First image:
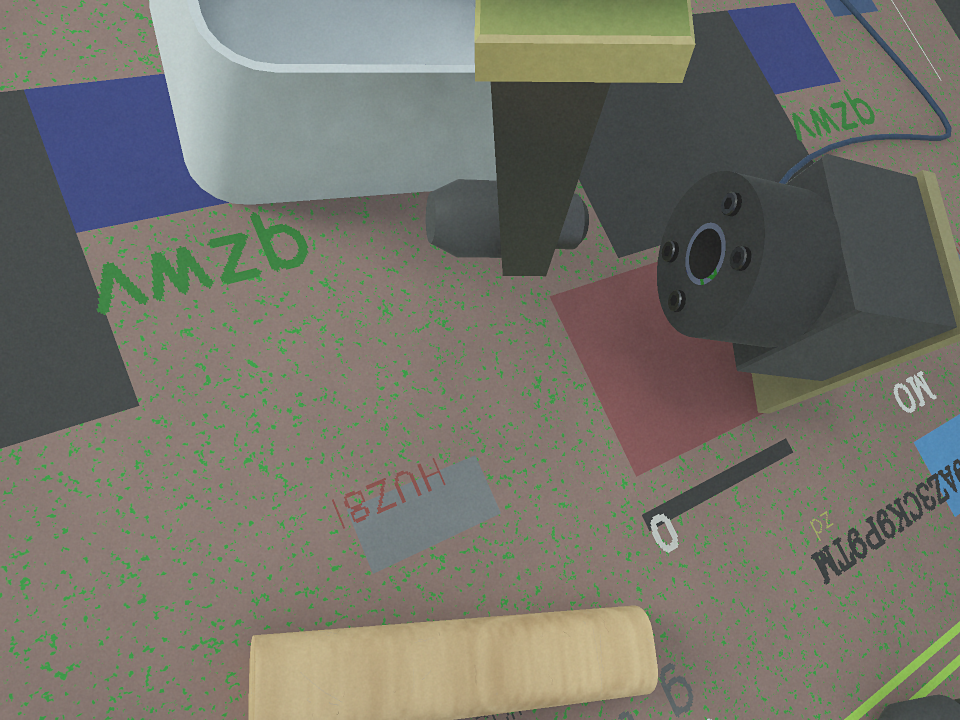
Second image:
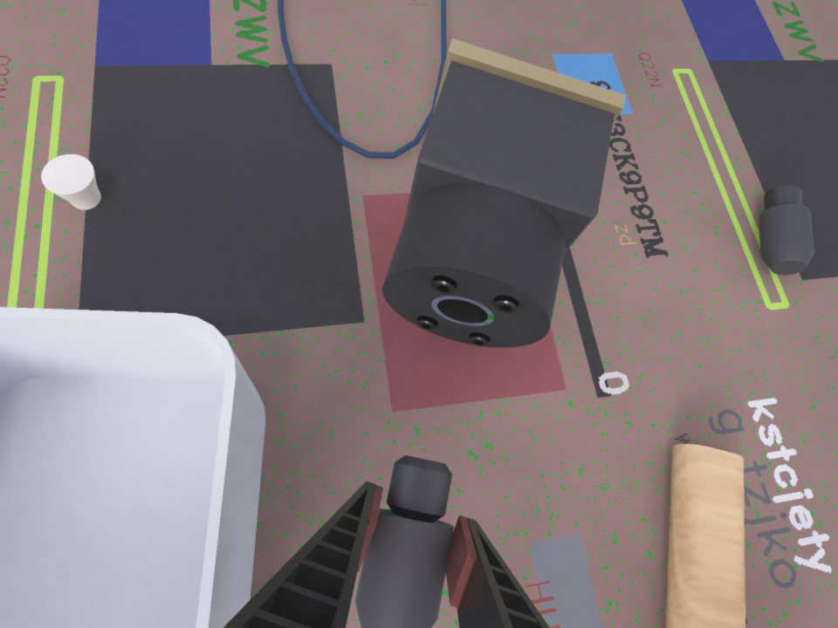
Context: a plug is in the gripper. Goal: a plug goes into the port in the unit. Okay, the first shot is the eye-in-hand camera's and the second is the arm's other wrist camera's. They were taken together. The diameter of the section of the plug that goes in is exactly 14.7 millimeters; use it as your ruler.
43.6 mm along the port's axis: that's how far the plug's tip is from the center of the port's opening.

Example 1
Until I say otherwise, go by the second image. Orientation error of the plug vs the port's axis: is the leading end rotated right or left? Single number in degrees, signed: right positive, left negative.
-4

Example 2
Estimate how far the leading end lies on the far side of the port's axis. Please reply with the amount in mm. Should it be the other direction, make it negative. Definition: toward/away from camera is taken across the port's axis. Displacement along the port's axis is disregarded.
-4.3

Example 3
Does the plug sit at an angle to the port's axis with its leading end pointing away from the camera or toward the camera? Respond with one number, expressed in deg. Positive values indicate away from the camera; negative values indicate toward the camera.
-8

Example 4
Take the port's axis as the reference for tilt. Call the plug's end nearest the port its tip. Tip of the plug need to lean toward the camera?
No

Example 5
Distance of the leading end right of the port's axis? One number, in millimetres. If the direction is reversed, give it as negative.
0.4
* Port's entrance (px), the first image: (704, 253)
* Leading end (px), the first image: (581, 221)
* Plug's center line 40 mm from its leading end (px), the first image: (435, 217)
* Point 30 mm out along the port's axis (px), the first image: (616, 237)
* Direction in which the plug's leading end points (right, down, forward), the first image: [0.96, -0.02, 0.26]
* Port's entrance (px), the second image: (462, 311)
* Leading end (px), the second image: (425, 459)
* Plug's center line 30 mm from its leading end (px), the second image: (400, 588)
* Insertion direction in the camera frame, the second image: [0.26, -0.88, 0.39]
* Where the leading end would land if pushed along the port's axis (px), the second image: (465, 305)
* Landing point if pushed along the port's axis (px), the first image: (714, 246)
